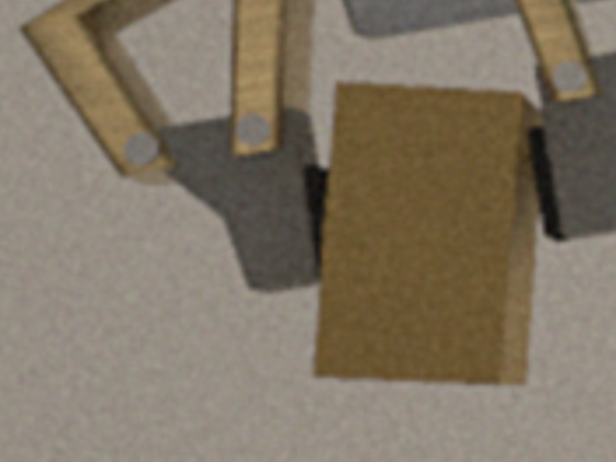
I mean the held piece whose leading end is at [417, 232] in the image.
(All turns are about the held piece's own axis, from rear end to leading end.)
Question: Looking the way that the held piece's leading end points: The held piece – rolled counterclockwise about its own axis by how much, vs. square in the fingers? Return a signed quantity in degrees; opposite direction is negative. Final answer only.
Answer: 13
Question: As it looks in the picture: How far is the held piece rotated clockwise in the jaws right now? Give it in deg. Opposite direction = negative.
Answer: 13
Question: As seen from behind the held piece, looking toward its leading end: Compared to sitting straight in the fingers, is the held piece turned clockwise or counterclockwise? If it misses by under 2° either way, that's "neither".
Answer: Counterclockwise
